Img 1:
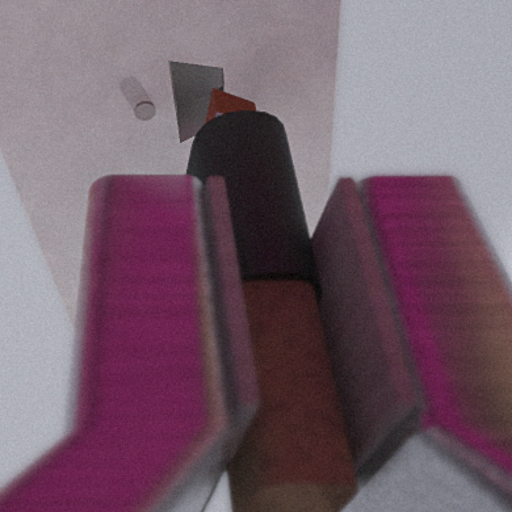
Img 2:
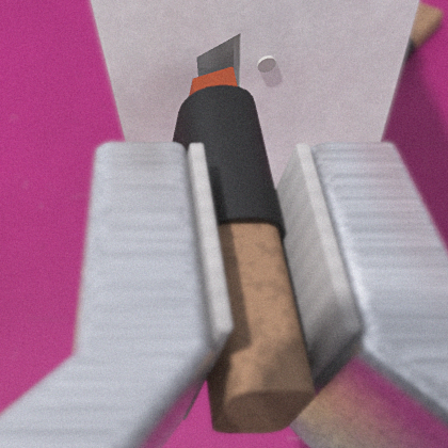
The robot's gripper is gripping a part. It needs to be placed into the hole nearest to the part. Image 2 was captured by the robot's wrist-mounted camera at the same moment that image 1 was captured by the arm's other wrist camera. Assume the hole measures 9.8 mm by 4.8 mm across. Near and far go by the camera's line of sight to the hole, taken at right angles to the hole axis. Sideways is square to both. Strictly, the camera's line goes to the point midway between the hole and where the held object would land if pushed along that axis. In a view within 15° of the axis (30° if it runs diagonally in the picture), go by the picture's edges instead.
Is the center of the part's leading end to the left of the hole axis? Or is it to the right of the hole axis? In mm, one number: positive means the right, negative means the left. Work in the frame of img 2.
-2.0
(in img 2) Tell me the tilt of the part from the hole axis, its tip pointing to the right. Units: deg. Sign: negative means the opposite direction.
1
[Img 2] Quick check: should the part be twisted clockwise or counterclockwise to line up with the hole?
counterclockwise
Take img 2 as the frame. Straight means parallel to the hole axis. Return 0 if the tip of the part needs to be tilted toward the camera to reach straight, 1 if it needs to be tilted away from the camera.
0
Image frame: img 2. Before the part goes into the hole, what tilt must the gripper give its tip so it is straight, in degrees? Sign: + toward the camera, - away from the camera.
+2°
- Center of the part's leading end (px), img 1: [225, 124]
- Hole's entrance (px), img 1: [199, 99]
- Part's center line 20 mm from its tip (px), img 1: [256, 303]
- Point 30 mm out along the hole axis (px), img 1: [229, 369]
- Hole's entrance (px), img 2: [219, 73]
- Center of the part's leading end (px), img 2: [205, 97]
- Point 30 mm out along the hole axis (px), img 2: [272, 304]
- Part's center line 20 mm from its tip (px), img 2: [231, 243]
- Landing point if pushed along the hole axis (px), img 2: [201, 74]
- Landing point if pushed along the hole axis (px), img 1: [222, 98]
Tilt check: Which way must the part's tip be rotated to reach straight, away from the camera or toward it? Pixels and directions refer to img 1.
The tip must be rotated 2° away from the camera.
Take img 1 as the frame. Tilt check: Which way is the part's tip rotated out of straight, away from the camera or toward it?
The tip is rotated 2° toward the camera.
